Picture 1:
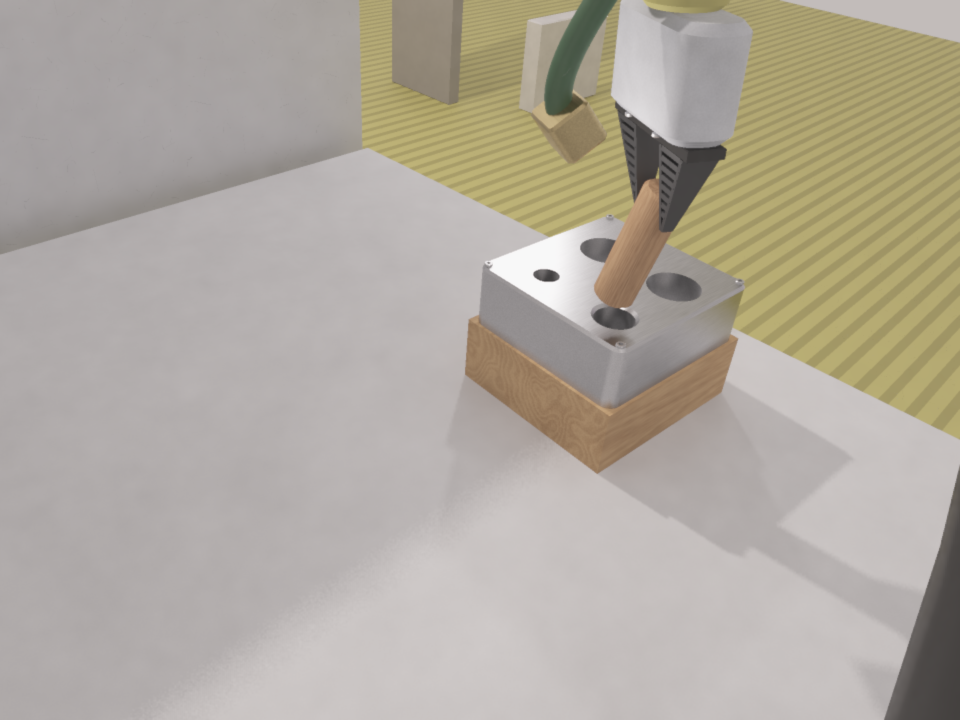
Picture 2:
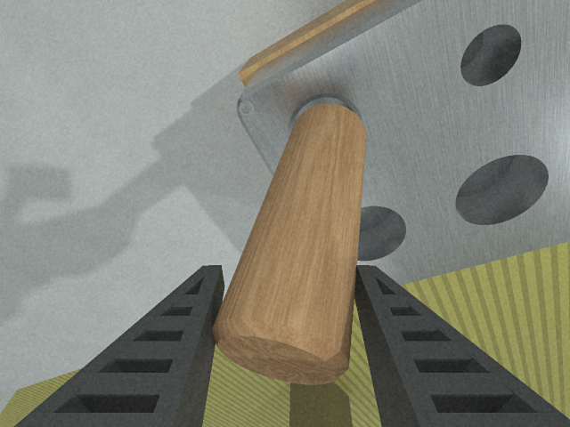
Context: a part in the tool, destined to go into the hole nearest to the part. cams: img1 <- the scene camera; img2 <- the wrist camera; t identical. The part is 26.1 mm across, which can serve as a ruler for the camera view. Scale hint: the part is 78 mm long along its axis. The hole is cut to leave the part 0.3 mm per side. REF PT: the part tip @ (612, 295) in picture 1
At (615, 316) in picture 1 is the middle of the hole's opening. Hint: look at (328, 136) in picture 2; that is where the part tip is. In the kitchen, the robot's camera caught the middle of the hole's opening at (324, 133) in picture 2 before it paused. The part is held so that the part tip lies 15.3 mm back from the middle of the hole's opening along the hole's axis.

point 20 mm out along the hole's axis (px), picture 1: (620, 288)
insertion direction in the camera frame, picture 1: [-0.07, 0.80, 0.59]
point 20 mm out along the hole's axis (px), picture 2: (328, 154)
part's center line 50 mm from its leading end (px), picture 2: (303, 244)
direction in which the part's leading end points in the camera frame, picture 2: [0.23, -0.72, 0.65]
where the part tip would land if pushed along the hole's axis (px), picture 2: (325, 122)
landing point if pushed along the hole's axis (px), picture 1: (608, 316)
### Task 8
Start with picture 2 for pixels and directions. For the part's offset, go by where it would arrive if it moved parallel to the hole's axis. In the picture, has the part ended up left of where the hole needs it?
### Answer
No
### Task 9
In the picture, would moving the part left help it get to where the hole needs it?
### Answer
Yes
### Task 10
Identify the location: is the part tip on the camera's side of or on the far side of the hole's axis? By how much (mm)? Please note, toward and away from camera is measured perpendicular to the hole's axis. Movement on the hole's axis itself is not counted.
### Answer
camera's side, 4 mm
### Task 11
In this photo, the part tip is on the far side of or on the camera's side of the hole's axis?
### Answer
camera's side
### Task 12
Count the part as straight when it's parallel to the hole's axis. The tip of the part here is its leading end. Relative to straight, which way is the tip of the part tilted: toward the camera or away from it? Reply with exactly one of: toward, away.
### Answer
toward
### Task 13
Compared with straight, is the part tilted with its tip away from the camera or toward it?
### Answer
It's tilted with its tip toward the camera.
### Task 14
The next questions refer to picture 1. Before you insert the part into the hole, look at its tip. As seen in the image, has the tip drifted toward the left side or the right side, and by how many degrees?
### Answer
The left side, 14 degrees
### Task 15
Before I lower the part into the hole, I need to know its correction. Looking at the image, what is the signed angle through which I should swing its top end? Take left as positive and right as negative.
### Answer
14°
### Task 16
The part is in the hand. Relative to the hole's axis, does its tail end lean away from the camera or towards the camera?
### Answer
towards
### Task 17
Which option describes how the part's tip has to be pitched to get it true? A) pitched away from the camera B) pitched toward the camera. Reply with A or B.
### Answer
B
